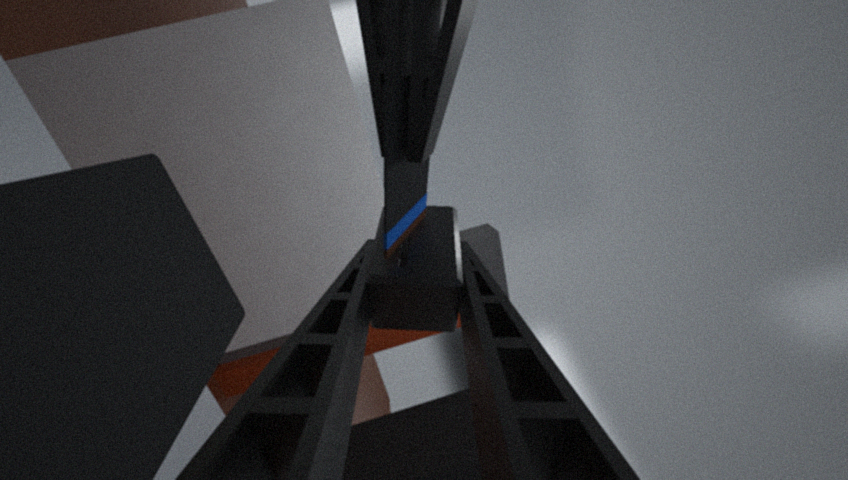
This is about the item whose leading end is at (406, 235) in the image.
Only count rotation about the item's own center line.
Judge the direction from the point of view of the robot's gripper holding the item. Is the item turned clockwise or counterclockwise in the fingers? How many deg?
Clockwise, 10°
